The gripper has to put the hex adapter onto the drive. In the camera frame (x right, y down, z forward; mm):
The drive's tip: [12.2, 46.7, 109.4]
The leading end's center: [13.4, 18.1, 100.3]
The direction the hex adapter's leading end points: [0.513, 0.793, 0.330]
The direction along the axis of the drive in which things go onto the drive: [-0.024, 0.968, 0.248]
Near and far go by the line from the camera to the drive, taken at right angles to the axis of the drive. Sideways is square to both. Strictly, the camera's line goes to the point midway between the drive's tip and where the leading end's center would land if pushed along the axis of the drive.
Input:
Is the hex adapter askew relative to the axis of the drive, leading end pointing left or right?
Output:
Right
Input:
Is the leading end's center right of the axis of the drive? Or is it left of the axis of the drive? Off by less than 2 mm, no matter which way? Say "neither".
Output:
neither
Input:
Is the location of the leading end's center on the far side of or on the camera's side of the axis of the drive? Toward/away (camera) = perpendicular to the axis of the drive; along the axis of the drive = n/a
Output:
Camera's side
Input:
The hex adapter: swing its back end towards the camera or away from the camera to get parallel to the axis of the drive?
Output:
Away
